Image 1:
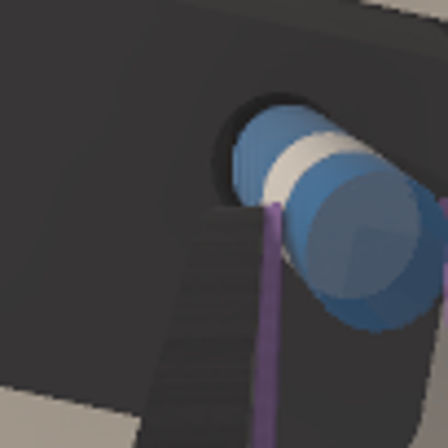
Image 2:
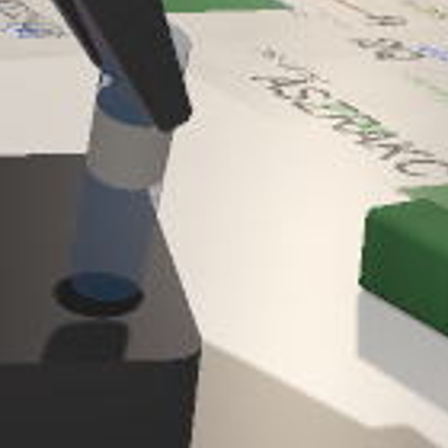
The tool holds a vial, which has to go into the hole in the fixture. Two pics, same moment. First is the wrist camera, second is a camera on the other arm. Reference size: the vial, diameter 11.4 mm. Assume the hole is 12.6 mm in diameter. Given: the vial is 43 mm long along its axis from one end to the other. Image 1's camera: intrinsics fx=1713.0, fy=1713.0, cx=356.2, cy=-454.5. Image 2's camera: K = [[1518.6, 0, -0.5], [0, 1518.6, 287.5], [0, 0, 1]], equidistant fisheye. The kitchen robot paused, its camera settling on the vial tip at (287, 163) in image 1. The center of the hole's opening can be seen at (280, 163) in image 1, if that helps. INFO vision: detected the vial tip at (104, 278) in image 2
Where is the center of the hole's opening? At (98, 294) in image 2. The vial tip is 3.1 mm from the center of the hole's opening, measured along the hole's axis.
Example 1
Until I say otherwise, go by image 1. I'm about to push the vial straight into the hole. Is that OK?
Not yet. Swing the vial's tail end 12° left, pivoting on its tip. Shift the vial 0.8 mm left and 0.5 mm down in the image. Then guide it straight in.
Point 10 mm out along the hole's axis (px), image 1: (275, 182)
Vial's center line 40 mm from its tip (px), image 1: (372, 243)
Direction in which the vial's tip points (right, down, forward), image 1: [-0.20, 0.19, 0.96]
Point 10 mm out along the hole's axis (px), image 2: (102, 236)
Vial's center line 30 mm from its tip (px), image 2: (134, 114)
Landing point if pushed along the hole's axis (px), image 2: (103, 296)
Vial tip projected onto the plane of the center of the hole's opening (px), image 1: (288, 157)

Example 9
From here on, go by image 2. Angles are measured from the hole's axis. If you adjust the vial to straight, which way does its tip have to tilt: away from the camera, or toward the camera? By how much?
Toward the camera, 10 degrees

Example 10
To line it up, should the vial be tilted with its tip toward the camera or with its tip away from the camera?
Tilt it 10° with its tip toward the camera.
